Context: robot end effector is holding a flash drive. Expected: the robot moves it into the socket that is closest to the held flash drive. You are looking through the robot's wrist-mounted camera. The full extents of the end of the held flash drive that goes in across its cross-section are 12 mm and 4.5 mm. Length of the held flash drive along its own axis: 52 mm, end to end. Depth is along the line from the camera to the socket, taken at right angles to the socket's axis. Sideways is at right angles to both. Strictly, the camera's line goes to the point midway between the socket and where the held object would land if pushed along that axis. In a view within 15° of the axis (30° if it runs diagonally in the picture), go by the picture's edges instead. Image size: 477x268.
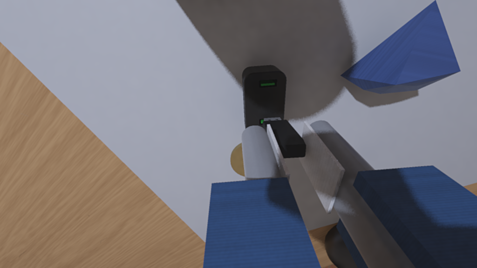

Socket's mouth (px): (267, 121)
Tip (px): (271, 120)
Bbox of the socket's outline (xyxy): [259, 117, 275, 124]
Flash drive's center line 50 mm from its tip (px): (288, 149)
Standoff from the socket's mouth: 5 mm
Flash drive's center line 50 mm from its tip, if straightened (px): (290, 162)
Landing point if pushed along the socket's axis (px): (270, 117)
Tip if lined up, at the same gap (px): (268, 124)
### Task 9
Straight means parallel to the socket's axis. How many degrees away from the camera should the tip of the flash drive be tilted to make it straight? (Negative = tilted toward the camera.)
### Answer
-9°
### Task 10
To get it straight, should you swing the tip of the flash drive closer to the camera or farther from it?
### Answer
closer
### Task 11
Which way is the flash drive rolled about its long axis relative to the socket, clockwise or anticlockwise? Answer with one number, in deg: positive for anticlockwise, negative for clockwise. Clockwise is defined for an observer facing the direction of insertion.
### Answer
0
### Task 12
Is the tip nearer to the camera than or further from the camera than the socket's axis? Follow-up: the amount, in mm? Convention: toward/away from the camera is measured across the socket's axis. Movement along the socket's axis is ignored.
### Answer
Nearer, 2 mm
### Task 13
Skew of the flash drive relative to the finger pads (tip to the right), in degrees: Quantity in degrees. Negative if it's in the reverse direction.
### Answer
+2
